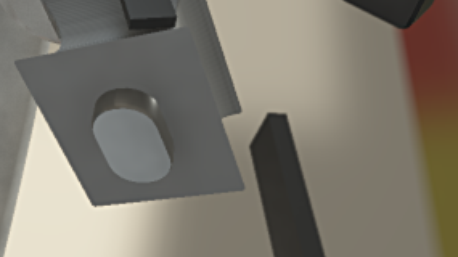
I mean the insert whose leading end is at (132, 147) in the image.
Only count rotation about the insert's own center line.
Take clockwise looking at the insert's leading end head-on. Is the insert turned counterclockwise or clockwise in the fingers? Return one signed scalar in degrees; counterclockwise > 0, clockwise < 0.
23

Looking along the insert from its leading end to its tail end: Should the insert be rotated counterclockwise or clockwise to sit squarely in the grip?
clockwise

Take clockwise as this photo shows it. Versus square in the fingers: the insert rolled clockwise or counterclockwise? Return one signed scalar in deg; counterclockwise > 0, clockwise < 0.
23
